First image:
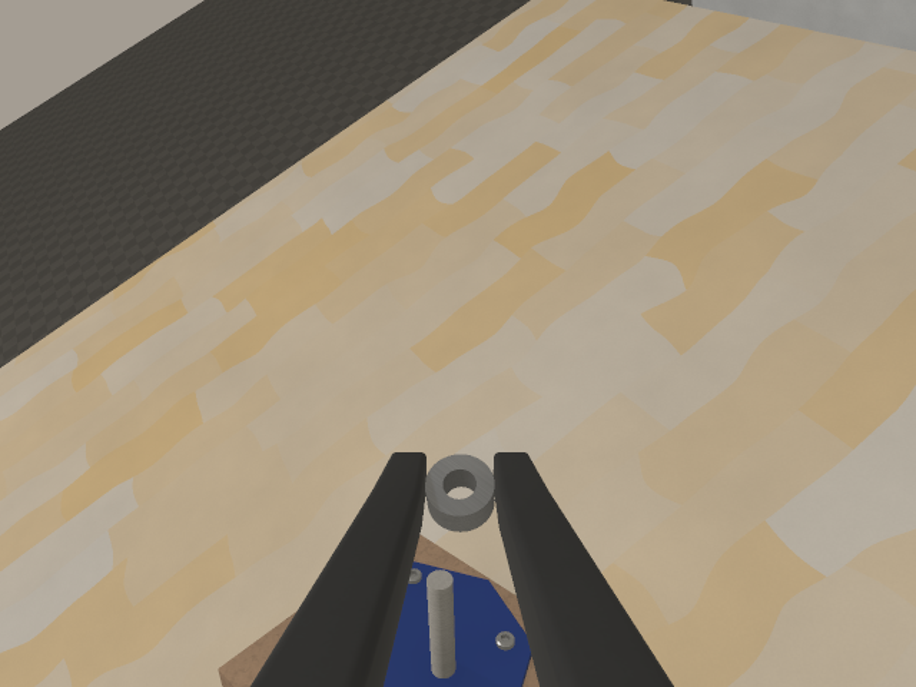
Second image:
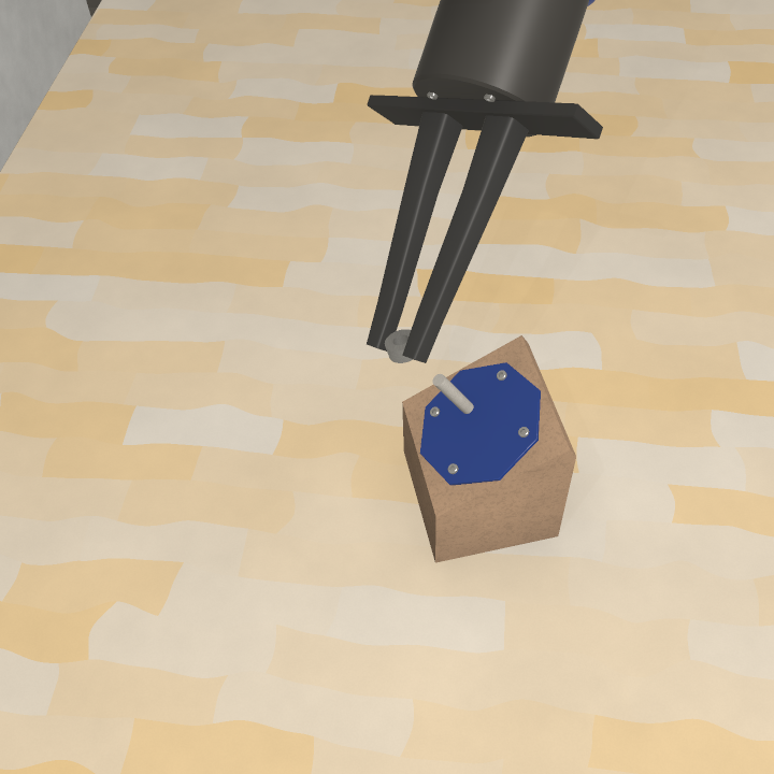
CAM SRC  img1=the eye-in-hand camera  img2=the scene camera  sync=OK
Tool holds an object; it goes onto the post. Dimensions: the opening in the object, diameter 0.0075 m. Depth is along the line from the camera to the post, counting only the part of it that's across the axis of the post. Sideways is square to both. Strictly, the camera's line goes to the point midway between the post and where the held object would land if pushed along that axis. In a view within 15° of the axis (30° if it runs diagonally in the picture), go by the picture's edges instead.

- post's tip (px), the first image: (439, 579)
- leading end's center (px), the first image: (461, 501)
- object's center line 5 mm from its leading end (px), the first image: (460, 490)
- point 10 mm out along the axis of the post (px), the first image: (438, 548)
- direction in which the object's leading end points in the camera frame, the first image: [0.05, 0.67, 0.74]
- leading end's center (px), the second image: (405, 352)
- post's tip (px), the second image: (438, 379)
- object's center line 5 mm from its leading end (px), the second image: (402, 344)
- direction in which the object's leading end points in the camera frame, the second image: [0.28, 0.73, 0.63]
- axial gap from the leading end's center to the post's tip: 24.4 mm
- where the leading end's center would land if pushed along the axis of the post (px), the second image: (429, 376)
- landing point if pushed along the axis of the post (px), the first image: (462, 580)

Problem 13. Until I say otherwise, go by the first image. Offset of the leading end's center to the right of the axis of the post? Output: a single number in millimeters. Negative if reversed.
5.7

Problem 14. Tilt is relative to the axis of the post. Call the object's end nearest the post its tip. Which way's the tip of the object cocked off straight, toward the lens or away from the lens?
Away

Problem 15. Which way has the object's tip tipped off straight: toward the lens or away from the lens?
Away from the lens, by 22°.

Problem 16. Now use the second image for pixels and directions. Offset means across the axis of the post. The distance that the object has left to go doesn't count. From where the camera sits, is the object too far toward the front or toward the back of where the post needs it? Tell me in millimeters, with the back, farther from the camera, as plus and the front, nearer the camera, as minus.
+5.5 mm

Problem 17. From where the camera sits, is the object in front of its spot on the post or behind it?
behind
